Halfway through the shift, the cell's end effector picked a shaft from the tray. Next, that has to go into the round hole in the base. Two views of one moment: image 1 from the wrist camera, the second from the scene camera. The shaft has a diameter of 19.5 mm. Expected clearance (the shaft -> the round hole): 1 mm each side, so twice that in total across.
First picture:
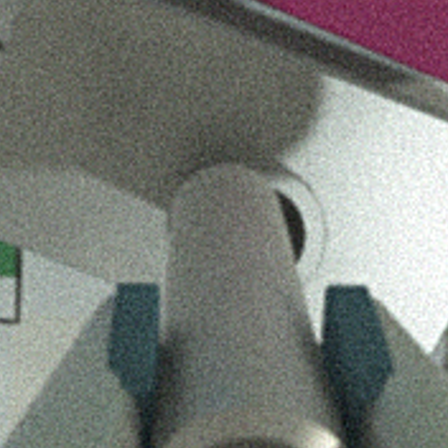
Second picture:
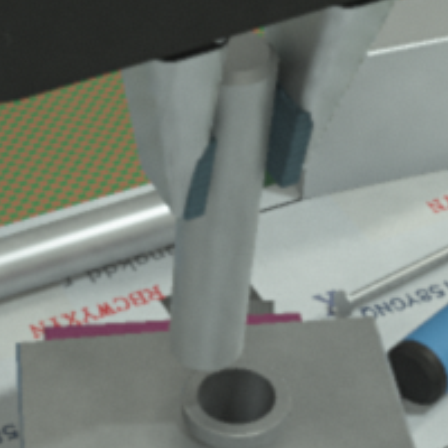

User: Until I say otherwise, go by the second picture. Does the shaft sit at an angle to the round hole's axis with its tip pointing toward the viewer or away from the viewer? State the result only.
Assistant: Away
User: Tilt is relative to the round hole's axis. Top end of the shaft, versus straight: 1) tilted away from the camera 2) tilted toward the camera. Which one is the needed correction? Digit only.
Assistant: 1
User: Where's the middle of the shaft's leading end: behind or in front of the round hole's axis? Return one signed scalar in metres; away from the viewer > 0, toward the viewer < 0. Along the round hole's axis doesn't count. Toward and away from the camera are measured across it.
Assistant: +0.004
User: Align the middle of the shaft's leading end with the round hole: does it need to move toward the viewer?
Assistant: Yes
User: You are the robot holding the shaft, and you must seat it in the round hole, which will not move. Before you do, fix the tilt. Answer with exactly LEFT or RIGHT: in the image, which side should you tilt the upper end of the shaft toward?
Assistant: LEFT
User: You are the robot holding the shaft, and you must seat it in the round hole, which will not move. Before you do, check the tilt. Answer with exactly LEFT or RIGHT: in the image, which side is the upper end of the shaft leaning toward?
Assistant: RIGHT
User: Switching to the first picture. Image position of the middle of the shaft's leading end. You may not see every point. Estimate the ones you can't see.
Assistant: (225, 213)
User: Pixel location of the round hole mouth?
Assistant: (251, 237)
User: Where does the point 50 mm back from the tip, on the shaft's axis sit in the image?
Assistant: (235, 326)
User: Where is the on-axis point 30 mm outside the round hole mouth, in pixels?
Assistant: (260, 281)
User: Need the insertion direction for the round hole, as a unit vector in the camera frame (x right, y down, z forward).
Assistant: [0.10, -0.29, 0.95]
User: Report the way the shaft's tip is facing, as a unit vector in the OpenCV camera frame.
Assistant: [0.10, -0.36, 0.93]
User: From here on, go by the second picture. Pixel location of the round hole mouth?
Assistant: (236, 395)
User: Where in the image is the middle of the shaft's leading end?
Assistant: (205, 348)
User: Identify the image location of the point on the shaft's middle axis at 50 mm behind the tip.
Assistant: (218, 202)
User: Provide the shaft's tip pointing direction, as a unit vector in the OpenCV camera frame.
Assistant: [-0.01, 0.61, 0.79]
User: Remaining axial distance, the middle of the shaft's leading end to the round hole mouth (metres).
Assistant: 0.013 m
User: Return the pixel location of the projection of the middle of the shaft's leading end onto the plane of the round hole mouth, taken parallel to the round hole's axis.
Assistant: (204, 384)
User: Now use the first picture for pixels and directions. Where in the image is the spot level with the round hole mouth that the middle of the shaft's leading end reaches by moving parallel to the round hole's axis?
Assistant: (223, 198)
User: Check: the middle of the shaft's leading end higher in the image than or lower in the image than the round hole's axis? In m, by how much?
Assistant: Higher, 0.008 m
